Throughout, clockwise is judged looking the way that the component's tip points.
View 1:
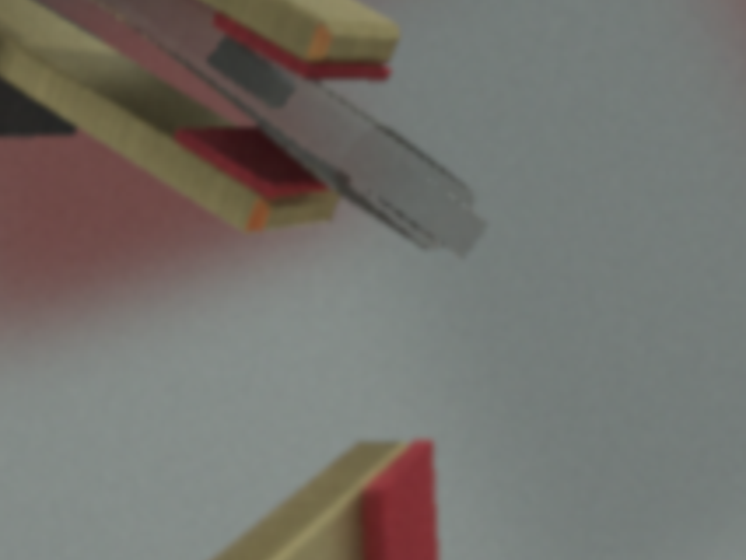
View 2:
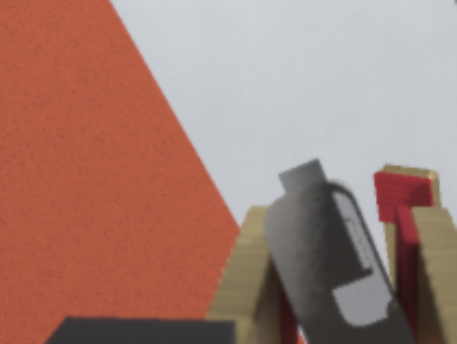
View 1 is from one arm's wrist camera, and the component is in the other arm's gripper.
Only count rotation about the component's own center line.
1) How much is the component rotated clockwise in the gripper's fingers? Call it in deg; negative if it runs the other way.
-22.3
